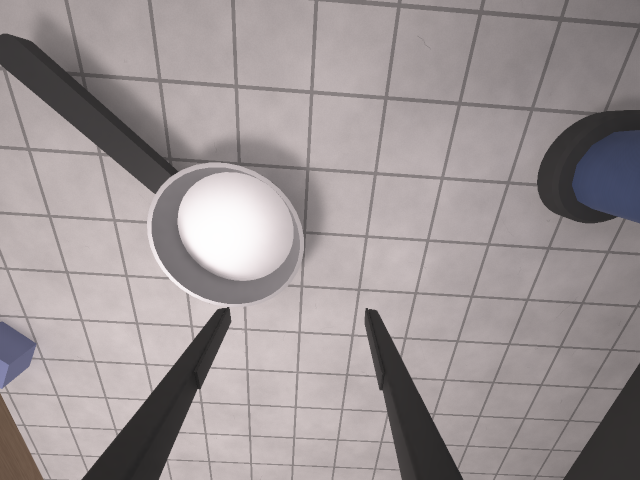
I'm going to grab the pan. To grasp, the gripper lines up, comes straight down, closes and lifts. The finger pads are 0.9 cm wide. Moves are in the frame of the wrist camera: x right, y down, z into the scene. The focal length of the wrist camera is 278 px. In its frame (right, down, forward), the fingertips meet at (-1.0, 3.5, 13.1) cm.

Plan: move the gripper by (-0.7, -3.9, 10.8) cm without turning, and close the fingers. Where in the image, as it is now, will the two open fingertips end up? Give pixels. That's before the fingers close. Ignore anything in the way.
(262, 235) and (335, 235)

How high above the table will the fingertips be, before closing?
2.5 cm

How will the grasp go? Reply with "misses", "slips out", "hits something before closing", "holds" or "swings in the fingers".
swings in the fingers

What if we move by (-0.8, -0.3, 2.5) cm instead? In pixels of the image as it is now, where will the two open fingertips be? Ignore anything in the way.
(231, 296) and (344, 297)

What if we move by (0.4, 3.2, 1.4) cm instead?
(246, 369) and (367, 370)
